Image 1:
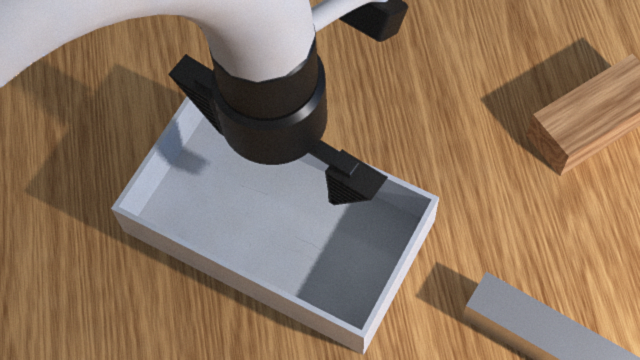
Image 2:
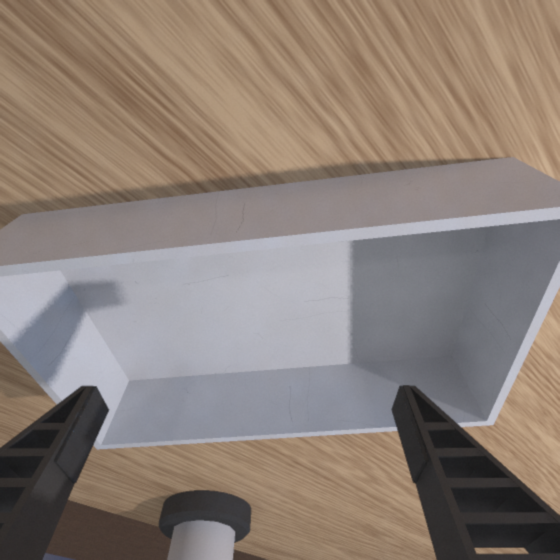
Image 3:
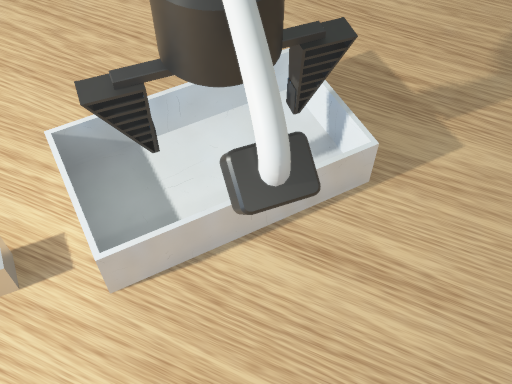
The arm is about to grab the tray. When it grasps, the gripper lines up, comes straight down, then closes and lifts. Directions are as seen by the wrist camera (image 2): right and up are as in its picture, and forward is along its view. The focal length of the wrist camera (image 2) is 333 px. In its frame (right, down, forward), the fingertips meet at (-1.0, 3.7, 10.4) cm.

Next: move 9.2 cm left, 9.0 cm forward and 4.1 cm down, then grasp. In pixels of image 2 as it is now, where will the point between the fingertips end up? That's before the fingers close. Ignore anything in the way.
(105, 413)

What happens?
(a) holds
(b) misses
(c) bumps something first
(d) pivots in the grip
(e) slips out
c
